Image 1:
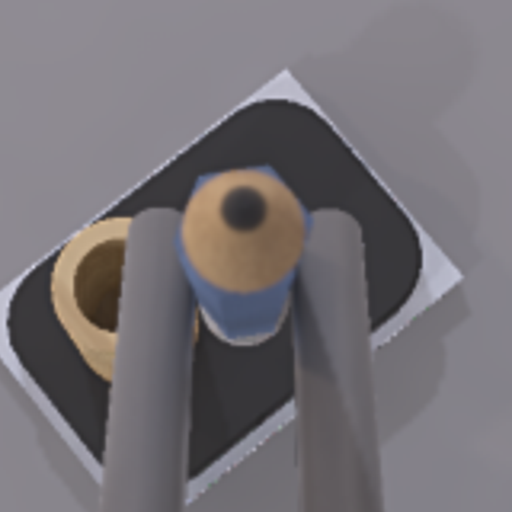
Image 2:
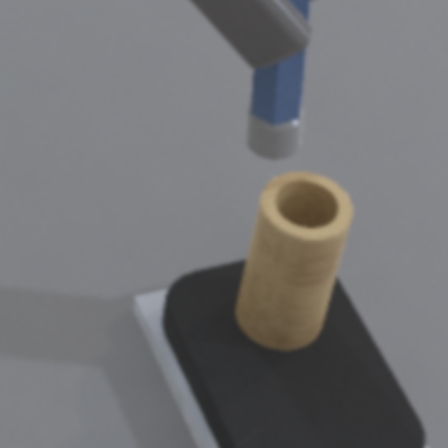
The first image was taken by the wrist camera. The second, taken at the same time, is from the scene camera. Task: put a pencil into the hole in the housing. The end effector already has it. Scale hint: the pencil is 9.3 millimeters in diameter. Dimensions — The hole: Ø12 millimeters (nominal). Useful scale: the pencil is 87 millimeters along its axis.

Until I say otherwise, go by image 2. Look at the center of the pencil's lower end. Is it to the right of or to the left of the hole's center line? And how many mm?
left, 8.1 mm
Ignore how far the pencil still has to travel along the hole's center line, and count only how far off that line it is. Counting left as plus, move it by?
-8.1 mm
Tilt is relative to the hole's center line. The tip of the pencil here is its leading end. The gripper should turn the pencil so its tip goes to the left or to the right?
So the tip goes to the left.
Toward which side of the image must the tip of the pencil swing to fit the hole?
Left
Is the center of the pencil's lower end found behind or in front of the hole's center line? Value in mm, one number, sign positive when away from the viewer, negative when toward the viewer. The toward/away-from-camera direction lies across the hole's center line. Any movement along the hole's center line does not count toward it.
-14.4
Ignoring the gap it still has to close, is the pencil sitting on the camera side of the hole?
Yes
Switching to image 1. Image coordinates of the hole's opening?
[121, 285]
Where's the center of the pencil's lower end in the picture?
[244, 302]
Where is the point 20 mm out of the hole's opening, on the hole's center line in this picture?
[109, 253]
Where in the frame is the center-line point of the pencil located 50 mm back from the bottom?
[244, 260]
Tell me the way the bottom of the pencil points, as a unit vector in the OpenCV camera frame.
[-0.01, 0.13, 0.99]
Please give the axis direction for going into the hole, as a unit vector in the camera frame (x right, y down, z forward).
[-0.01, 0.23, 0.97]
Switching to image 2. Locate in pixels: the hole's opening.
[306, 204]
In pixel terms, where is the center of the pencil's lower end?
[273, 145]
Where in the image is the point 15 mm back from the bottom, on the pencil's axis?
[278, 78]
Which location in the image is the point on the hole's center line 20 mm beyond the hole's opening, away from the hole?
[326, 128]
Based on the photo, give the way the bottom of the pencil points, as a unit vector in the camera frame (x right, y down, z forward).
[0.02, 0.72, 0.69]
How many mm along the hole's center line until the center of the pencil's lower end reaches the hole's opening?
27.1 mm
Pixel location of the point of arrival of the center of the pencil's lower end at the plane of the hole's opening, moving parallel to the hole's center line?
[250, 250]
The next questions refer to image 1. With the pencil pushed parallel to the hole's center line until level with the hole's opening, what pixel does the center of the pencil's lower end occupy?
[244, 340]
